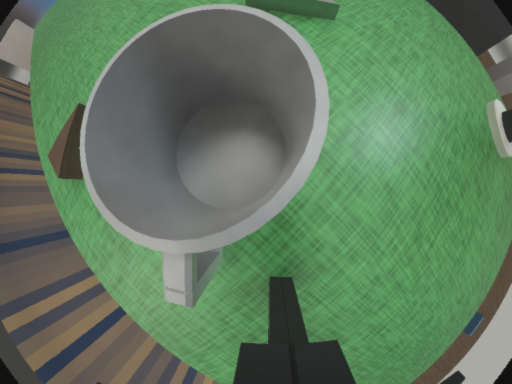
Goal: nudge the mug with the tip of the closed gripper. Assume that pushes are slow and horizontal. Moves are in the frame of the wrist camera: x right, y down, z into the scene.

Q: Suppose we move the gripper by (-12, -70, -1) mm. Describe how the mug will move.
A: It slides, and turns counterclockwise by about 5° (seen from above).

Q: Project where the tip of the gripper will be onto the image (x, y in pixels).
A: (263, 184)

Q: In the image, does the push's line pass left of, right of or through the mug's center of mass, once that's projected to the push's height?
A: Right of it

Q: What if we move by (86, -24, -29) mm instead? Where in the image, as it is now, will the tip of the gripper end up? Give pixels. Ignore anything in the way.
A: (410, 255)
